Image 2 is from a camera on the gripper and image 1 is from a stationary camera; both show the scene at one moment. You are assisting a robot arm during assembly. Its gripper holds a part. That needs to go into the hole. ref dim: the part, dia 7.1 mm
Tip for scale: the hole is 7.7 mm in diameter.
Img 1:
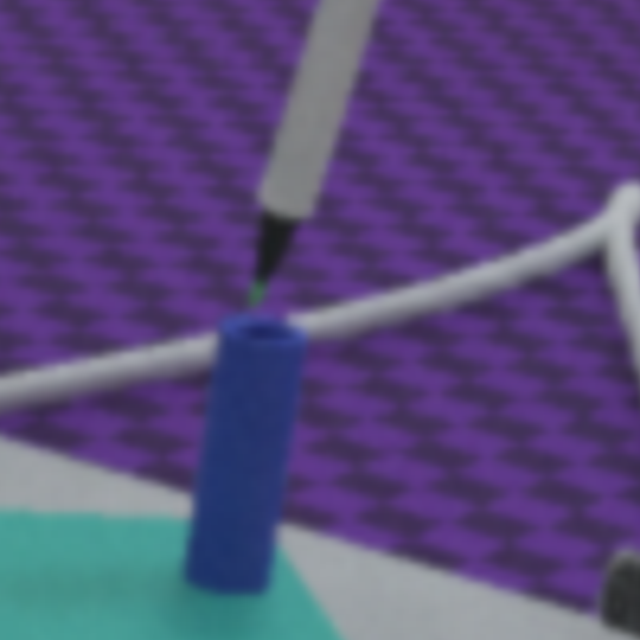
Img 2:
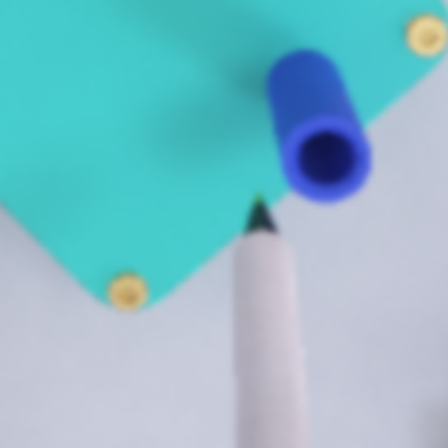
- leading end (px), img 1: (252, 306)
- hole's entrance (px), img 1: (263, 329)
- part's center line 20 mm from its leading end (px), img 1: (296, 169)
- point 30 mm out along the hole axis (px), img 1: (296, 112)
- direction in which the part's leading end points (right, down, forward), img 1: [-0.31, 0.90, 0.31]
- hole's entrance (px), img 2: (326, 160)
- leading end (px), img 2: (258, 193)
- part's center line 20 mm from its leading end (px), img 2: (263, 282)
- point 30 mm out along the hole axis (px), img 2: (353, 250)
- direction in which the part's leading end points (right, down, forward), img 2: [0.06, -0.41, 0.91]
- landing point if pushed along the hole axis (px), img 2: (256, 178)
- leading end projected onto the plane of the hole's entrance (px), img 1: (246, 348)
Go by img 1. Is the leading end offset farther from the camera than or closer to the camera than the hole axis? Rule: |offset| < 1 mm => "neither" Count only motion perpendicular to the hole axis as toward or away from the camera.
closer
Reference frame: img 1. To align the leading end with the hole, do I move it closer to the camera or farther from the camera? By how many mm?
9.3 mm farther
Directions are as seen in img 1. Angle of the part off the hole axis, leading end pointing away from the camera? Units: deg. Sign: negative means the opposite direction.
5
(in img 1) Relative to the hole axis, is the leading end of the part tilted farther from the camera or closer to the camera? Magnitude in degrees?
5° farther
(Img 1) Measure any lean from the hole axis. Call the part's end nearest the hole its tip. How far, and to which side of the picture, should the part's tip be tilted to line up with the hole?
8° to the right
